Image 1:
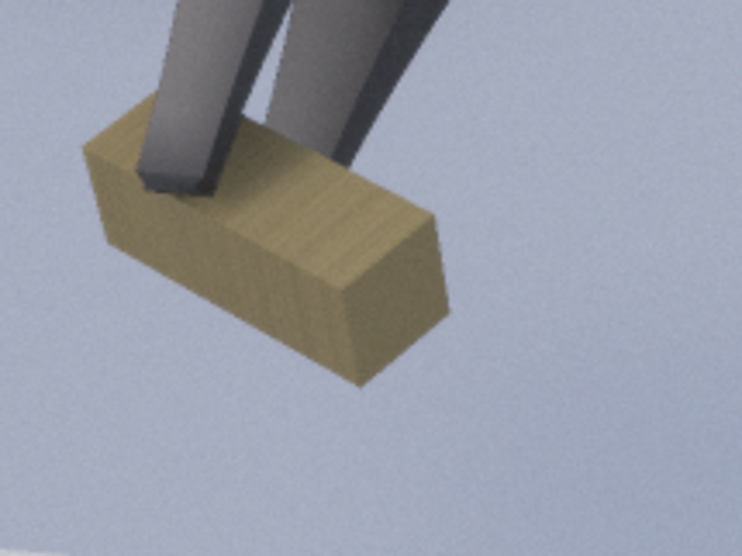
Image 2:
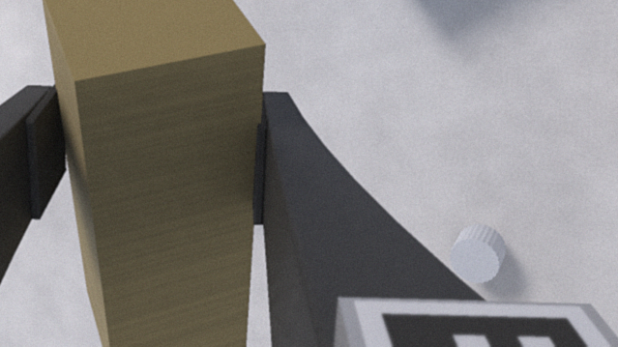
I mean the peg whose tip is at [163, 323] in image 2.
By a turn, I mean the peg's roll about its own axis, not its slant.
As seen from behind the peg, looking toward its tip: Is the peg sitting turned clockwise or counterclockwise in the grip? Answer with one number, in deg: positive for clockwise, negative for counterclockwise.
-21
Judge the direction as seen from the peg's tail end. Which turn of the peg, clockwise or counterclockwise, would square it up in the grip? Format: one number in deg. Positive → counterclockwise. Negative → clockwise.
-21
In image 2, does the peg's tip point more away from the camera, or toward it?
away
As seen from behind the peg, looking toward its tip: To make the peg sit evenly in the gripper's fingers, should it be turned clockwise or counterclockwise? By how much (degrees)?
21 deg clockwise
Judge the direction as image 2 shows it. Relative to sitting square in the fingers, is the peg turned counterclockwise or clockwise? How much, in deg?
21 deg counterclockwise
